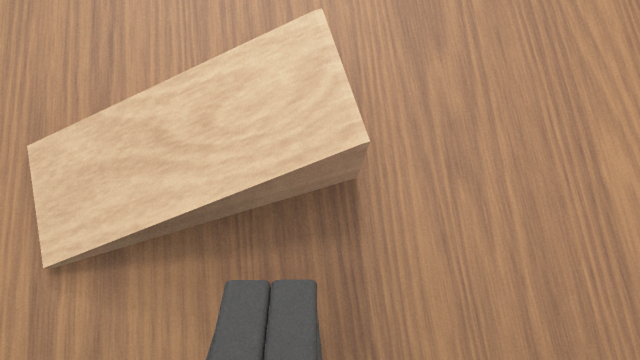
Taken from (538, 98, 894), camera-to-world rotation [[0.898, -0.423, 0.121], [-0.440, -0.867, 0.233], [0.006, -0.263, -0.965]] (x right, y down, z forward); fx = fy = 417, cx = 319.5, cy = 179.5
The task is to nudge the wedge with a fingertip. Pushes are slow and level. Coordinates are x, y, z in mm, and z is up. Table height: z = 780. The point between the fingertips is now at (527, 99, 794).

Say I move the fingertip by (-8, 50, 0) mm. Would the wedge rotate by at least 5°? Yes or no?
Yes
